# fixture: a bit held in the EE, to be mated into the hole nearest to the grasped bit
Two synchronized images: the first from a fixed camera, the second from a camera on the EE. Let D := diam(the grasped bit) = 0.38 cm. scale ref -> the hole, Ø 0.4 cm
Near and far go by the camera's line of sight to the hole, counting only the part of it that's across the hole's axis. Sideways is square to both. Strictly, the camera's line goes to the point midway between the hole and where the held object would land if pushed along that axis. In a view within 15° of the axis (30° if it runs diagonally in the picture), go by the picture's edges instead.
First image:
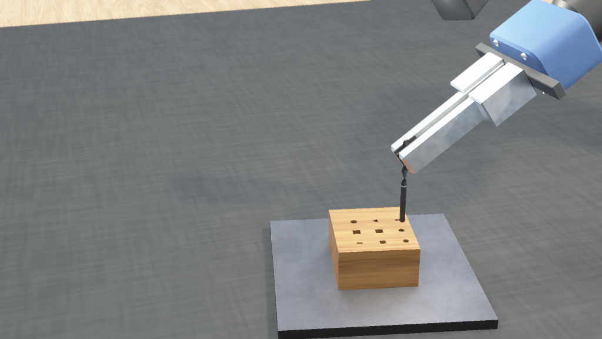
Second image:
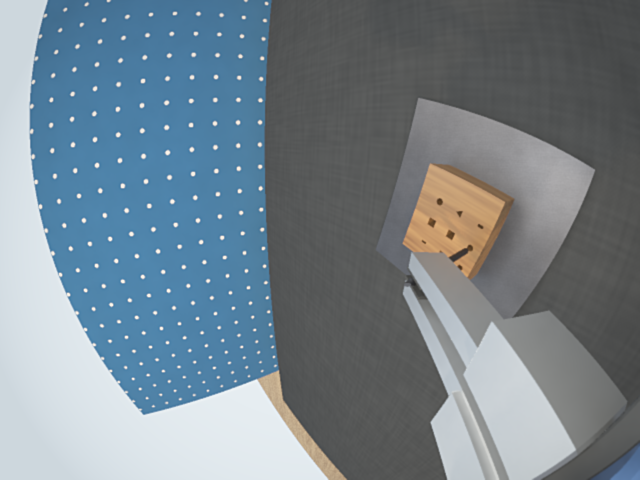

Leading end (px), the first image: [402, 221]
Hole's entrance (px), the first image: [401, 230]
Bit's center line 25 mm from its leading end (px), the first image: [403, 187]
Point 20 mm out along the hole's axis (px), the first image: [402, 203]
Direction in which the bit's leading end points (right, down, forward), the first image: [0.01, 0.91, 0.40]
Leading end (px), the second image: [465, 250]
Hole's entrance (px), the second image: [470, 248]
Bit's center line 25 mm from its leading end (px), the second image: [446, 262]
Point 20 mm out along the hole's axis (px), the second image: [456, 256]
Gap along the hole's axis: 6.6 mm
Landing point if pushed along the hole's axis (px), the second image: [470, 248]
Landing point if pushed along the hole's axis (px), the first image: [401, 230]
